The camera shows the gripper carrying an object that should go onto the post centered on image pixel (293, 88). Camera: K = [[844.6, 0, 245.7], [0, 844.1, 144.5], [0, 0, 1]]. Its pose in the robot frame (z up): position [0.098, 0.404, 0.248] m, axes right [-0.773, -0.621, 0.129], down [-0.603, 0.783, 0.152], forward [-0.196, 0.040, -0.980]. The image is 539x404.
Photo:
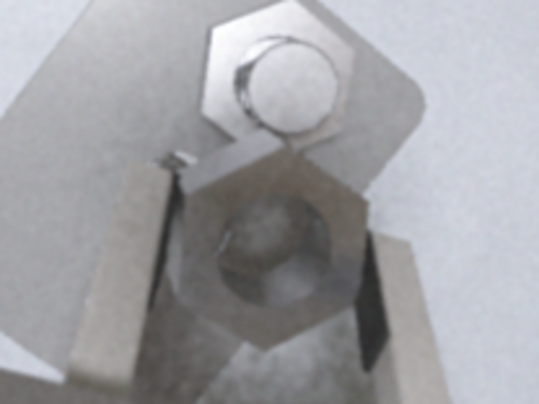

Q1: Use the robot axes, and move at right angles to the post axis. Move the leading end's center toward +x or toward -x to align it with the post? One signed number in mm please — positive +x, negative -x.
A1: 9.2
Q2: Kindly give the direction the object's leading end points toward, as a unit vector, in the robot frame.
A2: [0.07, 0.01, -1.00]
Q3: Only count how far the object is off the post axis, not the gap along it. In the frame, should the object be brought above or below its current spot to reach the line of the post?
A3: Above
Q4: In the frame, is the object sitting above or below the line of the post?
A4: Below
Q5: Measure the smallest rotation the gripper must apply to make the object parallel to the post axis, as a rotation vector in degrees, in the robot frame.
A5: [-1, 4, 0]
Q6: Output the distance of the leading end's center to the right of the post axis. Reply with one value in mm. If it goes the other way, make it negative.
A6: -11.7
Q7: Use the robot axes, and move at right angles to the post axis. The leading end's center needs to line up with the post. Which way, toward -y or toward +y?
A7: -y
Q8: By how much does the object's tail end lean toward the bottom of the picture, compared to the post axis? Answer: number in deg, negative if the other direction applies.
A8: 2
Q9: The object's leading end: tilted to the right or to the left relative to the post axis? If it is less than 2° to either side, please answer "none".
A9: left
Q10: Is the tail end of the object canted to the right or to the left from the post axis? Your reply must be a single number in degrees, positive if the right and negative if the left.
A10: 4
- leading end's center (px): (254, 223)
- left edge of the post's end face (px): (249, 88)
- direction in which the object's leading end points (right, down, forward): [-0.19, -0.19, 0.96]
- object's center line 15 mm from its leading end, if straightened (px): (264, 240)
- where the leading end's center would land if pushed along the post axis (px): (245, 207)
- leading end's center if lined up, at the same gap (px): (306, 94)
